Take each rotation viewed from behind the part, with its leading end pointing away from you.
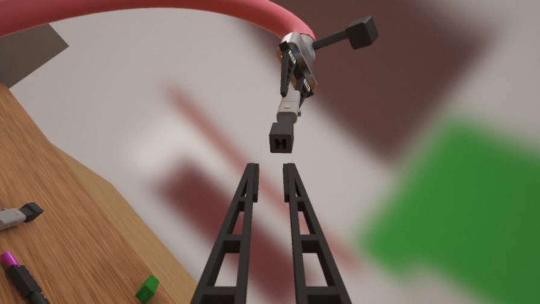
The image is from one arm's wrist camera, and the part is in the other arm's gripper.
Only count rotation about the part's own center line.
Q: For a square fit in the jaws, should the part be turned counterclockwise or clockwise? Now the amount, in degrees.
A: Clockwise, 26°
